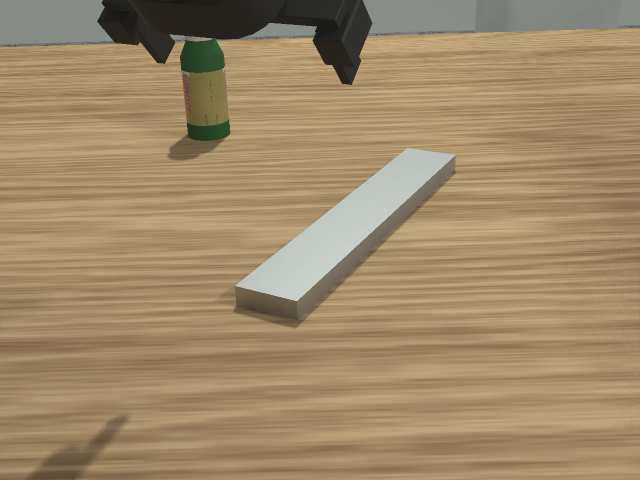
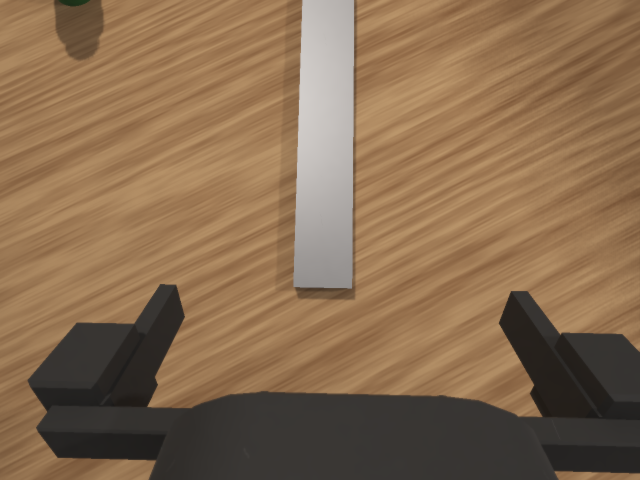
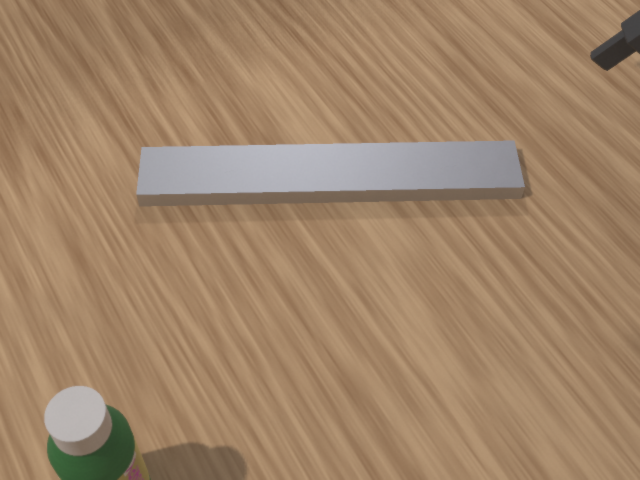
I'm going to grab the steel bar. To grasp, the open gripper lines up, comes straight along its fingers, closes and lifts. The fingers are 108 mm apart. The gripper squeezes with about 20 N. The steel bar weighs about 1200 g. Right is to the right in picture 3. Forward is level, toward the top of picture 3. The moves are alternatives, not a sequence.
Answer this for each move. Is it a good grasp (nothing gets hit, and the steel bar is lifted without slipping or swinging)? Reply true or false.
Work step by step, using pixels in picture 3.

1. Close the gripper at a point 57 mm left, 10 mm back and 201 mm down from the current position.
Open fingertips: (430, 162) and (448, 274)
Their height above the table: -46 mm
Way in: a finger hits the table at (495, 118).
Answer: false

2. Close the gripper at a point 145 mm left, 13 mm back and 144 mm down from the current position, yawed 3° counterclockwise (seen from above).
Open fingertips: (320, 114) and (333, 230)
Their height above the table: 11 mm
Way in: clear.
The fingers overlap it by 9 mm from their tips.
Width at the pads: 44 mm
Once gripped, the pads press on it head-on.
Weight: about 1200 g
Center of mass: (330, 172)
The pads can hold that.
Answer: true
